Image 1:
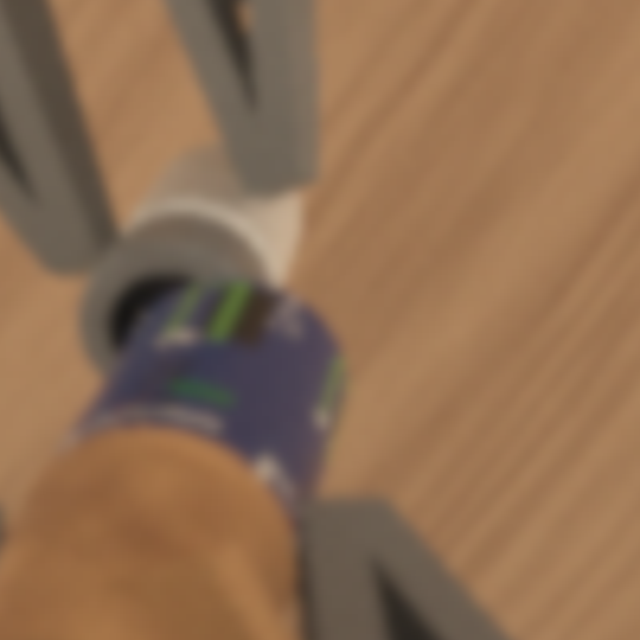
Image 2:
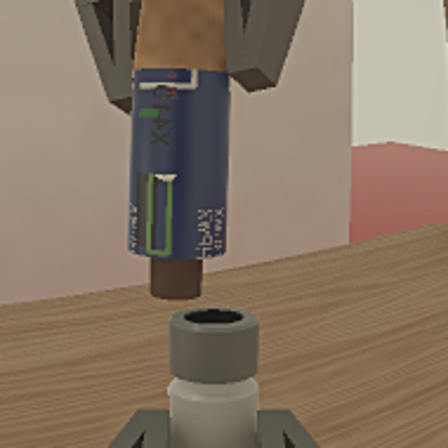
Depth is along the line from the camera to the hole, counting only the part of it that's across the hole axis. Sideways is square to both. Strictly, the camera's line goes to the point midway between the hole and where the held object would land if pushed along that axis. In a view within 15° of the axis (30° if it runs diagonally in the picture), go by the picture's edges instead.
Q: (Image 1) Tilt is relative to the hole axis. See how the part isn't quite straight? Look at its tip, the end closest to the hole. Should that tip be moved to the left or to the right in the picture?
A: Left
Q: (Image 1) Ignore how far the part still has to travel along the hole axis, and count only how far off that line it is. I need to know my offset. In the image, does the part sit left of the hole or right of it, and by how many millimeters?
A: Right of it, 4.3 mm
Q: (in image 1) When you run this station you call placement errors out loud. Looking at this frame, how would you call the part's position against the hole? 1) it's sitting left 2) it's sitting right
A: 2
